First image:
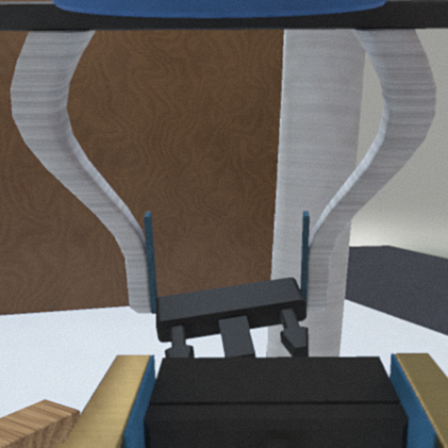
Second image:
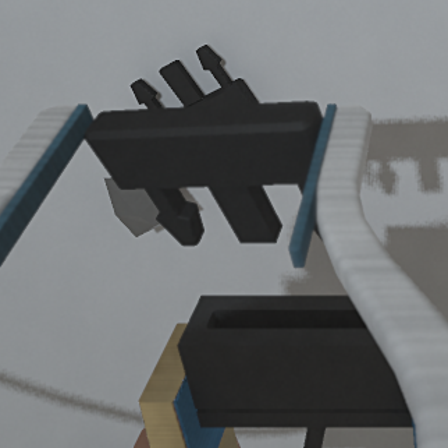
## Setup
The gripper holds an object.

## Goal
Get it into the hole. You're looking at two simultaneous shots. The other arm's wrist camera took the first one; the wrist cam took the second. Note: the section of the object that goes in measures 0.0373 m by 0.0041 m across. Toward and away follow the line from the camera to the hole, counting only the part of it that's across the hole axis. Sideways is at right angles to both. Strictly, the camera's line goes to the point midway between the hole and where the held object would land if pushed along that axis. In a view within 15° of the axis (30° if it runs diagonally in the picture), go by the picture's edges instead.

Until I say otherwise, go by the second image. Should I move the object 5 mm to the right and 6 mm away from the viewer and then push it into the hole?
Not yet. That move goes the wrong way. Tilt the object's tail end 11.6° to the right and 7.4° away from the viewer, pivoting on its leading end. Roll it 5.7° anticlockwise, as seen from its tail end. Shift the object 5 mm to the right and 6 mm toward the viewer. Then push it straight in.
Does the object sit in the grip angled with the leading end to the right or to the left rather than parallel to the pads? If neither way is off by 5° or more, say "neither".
Right
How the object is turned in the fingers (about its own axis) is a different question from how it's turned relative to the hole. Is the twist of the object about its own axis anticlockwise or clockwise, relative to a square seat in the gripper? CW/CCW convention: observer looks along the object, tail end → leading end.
Clockwise
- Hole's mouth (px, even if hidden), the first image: (270, 384)
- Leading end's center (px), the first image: (241, 363)
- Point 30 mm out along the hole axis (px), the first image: (266, 330)
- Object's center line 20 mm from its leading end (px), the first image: (232, 319)
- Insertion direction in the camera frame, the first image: [0.00, 0.23, -0.97]
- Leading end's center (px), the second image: (262, 236)
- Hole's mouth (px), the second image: (301, 319)
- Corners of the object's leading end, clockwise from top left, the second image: (189, 229), (346, 226), (341, 243), (180, 246)
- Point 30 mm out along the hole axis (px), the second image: (282, 202)
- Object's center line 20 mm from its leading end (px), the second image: (225, 167)
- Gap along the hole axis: 19 mm
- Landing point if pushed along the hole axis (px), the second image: (275, 304)
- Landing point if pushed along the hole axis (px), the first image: (240, 401)
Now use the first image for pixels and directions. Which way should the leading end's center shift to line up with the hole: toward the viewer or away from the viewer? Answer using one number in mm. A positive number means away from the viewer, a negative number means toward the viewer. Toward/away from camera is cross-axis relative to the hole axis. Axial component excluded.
-4
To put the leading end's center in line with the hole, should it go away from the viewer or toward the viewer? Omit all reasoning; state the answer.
Toward
